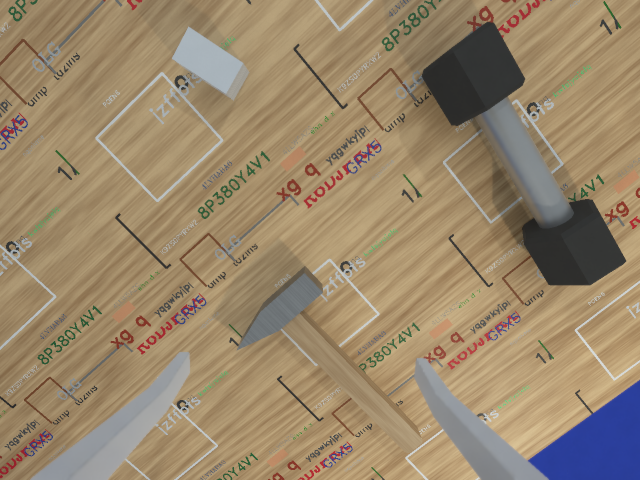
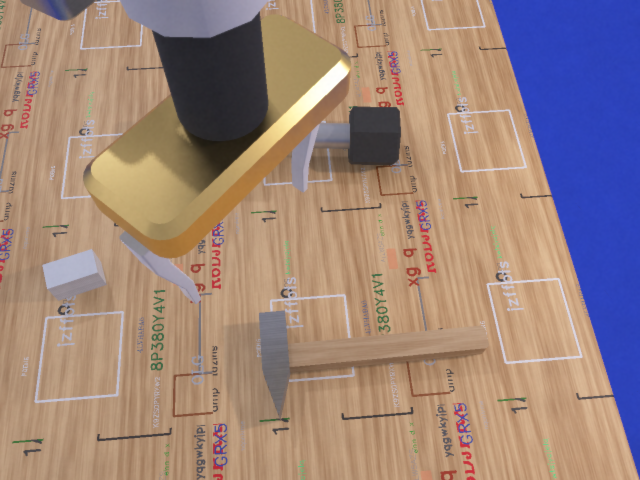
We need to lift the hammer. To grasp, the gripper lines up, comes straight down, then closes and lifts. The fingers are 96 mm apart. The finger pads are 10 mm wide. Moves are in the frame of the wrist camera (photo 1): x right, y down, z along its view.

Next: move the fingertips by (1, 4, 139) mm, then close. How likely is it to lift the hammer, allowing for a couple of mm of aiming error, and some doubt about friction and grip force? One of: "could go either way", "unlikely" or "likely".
likely
